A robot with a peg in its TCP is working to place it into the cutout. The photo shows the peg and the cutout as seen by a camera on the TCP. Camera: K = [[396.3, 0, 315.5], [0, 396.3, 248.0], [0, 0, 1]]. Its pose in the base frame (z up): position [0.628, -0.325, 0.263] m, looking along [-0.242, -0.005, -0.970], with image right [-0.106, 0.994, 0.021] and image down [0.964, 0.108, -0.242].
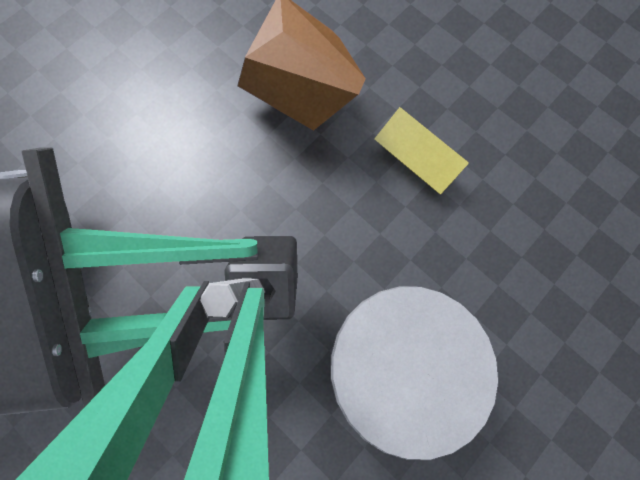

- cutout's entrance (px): (260, 291)
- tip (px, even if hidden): (251, 291)
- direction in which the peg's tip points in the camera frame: [0.06, 0.04, 1.00]
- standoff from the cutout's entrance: 0.008 m
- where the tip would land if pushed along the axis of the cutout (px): (253, 283)
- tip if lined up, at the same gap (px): (257, 299)
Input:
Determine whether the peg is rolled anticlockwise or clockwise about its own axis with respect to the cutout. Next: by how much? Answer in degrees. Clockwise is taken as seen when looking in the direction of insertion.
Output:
2.5° clockwise
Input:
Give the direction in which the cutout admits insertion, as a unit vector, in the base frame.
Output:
[-0.54, -0.05, -0.84]
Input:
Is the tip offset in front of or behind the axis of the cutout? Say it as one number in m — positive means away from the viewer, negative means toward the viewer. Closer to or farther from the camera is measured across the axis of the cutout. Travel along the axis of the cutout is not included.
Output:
-0.003
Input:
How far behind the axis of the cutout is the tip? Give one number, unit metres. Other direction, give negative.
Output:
-0.003
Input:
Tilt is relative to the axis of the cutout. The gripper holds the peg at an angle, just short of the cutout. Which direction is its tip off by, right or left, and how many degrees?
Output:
Right, 10.3 degrees
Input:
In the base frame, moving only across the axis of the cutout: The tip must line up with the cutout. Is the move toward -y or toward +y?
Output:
+y
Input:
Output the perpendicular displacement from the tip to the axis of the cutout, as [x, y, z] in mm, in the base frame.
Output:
[3.0, 3.0, -2.1]
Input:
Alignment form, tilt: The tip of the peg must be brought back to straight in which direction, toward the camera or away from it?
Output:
The tip must be brought back 19.1° toward the camera.
